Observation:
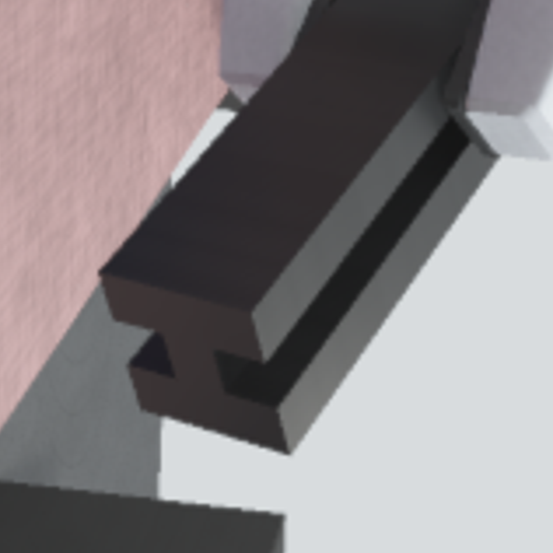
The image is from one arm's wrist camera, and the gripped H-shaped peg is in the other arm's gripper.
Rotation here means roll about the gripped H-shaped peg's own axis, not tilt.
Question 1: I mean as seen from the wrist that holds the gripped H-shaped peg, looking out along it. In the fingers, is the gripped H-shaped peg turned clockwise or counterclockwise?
Counterclockwise
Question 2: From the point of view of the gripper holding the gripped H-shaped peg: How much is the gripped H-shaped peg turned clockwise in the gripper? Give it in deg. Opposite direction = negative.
-5
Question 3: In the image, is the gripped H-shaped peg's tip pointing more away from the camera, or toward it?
Toward
